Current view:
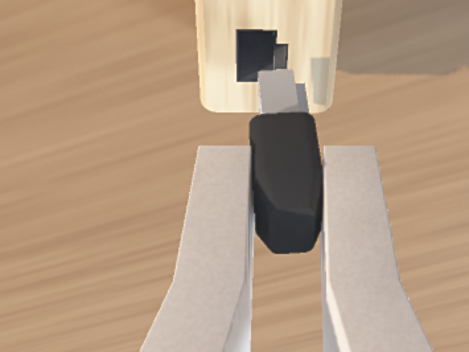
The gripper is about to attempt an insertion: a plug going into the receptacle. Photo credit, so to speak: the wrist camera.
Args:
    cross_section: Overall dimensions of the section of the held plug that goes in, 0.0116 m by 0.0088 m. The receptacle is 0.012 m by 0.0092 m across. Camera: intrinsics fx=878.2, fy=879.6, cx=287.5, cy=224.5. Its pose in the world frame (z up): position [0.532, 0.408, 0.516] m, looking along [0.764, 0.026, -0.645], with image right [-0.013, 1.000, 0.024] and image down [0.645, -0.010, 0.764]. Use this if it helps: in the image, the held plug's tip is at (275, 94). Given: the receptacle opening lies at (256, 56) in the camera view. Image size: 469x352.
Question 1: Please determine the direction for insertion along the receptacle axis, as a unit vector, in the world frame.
[0.00, 0.00, -1.00]
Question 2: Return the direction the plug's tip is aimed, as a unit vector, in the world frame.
[0.05, -0.06, -1.00]
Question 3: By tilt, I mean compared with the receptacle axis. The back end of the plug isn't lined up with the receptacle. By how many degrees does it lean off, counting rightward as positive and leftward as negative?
+3.3°
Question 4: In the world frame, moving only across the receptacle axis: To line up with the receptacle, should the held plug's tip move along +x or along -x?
-x
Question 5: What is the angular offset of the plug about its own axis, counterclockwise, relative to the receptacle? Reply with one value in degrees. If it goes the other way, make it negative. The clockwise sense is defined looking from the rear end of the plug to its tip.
1.9
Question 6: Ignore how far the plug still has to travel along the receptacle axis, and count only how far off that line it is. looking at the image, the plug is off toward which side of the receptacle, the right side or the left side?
the right side
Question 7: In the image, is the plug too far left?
No
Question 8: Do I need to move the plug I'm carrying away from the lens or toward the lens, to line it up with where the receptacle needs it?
I need to move it toward the lens.
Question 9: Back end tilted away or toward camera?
toward
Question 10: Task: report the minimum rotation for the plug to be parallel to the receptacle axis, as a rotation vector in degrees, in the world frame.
[3, 3, 0]
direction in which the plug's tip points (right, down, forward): [-0.08, -0.73, 0.68]
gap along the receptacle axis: 7.6 mm
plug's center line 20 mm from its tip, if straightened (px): (277, 170)
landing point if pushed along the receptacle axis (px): (275, 68)
